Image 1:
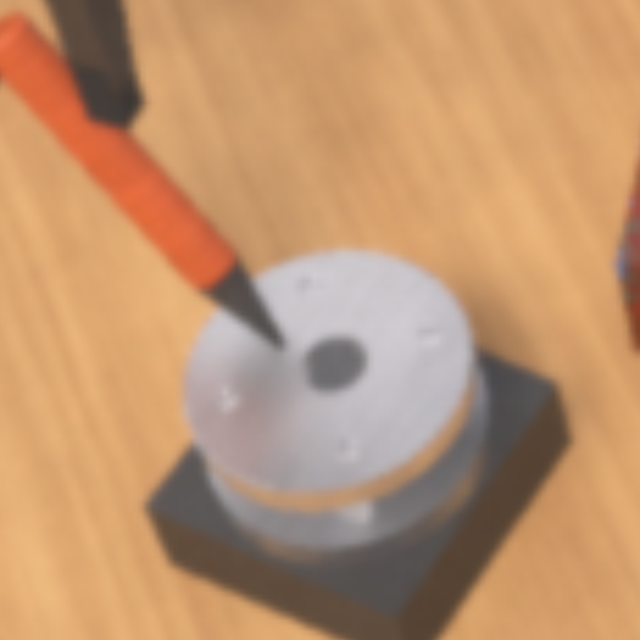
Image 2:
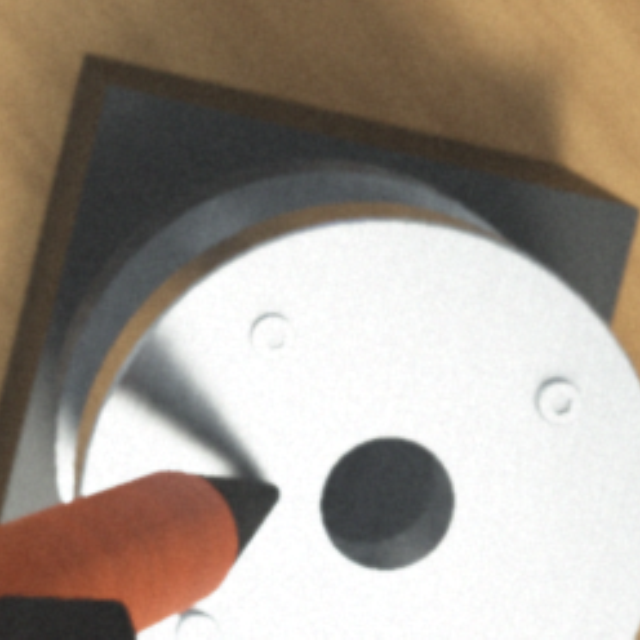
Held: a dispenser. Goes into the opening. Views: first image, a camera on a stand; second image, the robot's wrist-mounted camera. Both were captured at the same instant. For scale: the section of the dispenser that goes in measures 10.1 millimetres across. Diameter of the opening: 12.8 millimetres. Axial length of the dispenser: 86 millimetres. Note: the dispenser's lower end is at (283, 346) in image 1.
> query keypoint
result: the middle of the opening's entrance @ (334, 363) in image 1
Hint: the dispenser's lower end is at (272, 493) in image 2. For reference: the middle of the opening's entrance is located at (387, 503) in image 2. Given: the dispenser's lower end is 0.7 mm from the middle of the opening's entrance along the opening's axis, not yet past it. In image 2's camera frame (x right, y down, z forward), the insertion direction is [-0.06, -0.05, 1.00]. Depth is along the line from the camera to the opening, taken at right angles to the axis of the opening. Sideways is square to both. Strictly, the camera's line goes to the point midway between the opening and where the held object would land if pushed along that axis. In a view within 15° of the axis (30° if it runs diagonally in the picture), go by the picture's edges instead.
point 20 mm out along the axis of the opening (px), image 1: (315, 308)
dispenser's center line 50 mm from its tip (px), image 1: (121, 166)
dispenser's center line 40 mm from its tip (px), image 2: (80, 577)
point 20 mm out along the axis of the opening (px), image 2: (449, 592)
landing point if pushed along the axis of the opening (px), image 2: (270, 490)
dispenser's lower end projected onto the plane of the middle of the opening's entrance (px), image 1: (284, 348)
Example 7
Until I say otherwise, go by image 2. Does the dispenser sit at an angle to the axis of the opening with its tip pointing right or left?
right
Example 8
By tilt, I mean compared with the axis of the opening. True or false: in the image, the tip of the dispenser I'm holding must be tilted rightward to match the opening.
False
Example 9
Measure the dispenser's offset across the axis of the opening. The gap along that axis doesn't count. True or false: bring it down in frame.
True
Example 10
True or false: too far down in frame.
False
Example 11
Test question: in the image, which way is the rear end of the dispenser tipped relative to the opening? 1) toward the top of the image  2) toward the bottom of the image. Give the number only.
1
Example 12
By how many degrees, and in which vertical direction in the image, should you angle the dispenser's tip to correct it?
9° up
